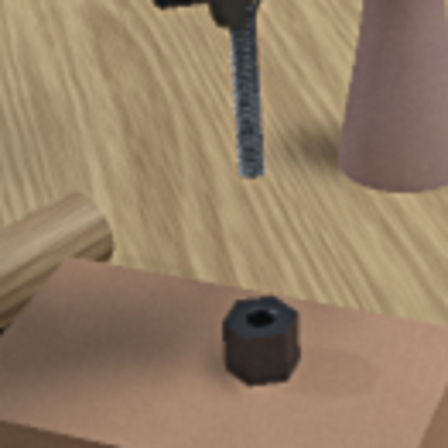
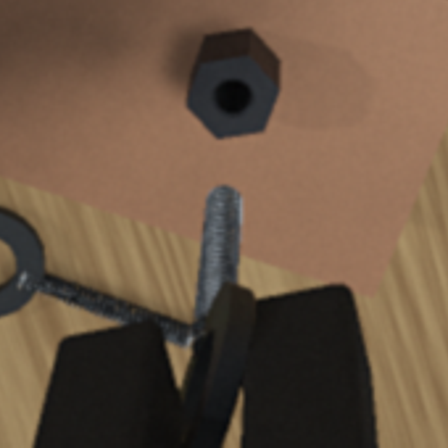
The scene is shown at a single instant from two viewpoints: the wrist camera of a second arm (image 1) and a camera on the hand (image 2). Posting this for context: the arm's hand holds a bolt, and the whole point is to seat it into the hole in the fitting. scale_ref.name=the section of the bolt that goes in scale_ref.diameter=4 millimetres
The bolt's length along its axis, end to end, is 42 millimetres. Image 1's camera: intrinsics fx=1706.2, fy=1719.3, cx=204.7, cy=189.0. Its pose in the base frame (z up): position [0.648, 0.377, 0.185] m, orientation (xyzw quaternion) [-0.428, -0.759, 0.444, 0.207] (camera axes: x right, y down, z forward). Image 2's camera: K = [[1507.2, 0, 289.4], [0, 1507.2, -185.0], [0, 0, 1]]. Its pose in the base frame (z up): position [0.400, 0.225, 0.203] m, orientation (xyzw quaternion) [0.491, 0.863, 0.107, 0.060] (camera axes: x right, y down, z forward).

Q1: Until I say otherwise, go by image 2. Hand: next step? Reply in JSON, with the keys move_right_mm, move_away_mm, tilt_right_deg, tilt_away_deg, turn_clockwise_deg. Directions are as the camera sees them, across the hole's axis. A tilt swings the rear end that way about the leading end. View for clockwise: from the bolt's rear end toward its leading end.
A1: {"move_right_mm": 0.0, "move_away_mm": 0.0, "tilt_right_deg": 0, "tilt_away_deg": 0, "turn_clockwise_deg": 0}
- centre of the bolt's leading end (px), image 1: (251, 173)
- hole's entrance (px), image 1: (260, 316)
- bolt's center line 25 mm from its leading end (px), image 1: (242, 16)
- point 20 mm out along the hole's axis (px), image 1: (253, 205)
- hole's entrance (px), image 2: (232, 98)
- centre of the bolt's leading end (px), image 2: (224, 200)
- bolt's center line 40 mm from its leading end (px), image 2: (203, 445)
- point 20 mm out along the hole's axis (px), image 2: (226, 175)
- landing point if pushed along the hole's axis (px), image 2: (232, 98)
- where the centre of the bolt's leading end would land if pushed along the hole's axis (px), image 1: (260, 316)
